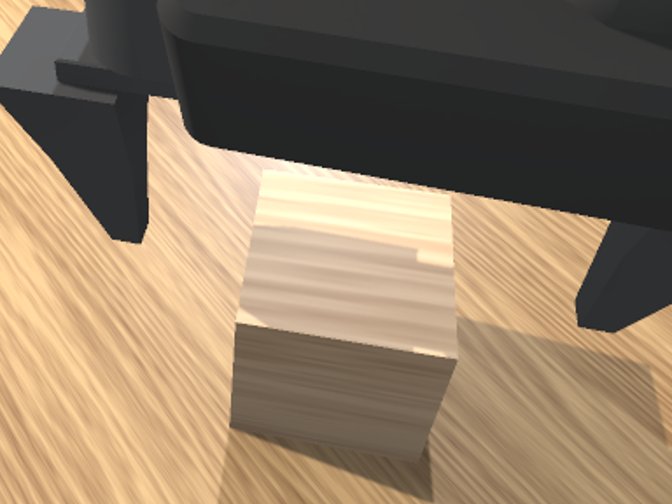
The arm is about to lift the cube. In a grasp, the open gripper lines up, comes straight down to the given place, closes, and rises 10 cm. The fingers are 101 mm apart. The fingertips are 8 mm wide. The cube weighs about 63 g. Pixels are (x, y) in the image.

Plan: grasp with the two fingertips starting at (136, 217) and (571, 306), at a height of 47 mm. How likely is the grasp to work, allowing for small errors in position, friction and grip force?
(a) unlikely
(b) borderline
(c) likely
b
